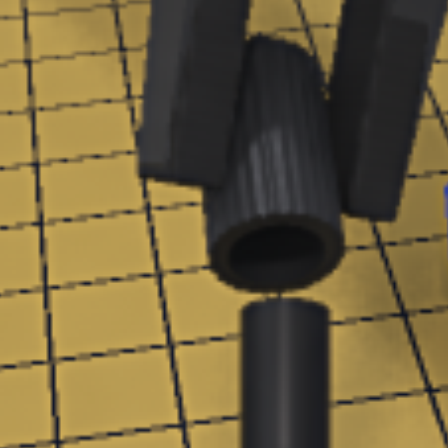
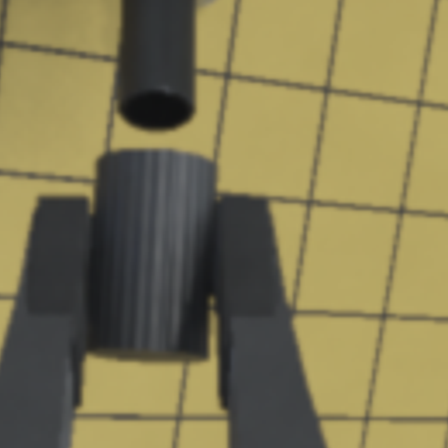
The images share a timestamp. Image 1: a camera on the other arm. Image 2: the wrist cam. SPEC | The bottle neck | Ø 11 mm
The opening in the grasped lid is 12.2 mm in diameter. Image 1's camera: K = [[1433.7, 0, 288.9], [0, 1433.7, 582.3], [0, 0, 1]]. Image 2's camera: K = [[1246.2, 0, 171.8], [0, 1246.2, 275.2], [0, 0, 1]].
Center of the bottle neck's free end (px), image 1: (284, 310)
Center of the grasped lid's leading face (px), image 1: (276, 255)
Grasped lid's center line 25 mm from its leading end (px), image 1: (258, 94)
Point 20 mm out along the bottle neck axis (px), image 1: (284, 151)
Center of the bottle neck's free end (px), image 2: (156, 111)
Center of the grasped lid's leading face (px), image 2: (157, 164)
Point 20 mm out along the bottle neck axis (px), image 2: (155, 237)
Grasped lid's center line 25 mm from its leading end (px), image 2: (147, 343)
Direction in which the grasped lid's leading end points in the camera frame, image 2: [0.05, -0.98, 0.17]
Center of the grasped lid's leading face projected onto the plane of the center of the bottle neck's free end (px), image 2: (157, 119)
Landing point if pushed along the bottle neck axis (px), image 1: (276, 314)

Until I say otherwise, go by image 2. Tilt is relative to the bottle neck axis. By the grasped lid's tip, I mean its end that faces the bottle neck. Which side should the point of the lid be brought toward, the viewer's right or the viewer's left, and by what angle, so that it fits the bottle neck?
The viewer's left, 2°

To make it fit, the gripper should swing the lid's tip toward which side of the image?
Left

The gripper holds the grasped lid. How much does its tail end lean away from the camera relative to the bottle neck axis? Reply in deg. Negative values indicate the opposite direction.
17

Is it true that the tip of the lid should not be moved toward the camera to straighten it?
Yes

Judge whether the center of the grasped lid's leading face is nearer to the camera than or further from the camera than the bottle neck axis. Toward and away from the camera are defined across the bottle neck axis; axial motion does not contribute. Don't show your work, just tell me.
Further

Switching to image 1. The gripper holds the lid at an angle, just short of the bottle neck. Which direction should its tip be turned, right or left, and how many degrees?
Left, 6 degrees
